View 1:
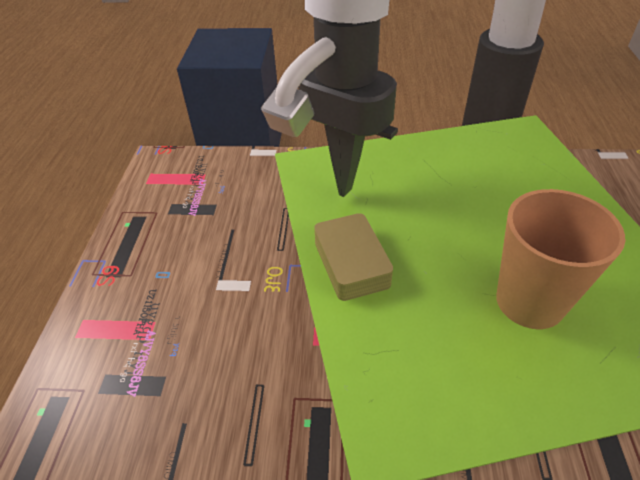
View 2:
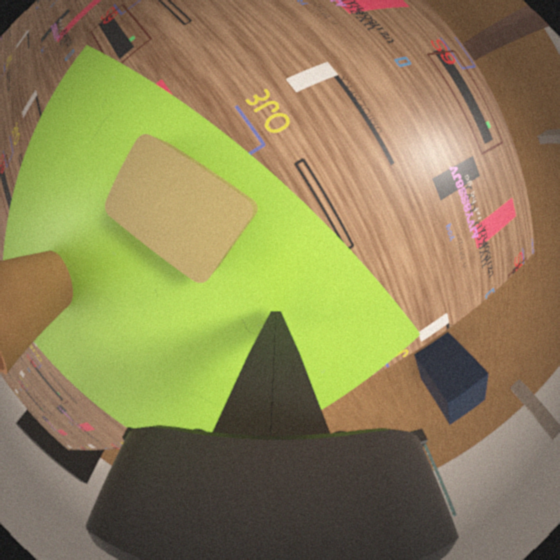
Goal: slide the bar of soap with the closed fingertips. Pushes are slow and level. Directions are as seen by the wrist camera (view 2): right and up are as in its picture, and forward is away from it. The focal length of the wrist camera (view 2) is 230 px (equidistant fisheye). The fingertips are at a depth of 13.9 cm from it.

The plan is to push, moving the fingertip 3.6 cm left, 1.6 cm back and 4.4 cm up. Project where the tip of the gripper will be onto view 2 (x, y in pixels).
(211, 246)

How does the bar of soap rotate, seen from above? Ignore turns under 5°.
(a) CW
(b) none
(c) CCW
b
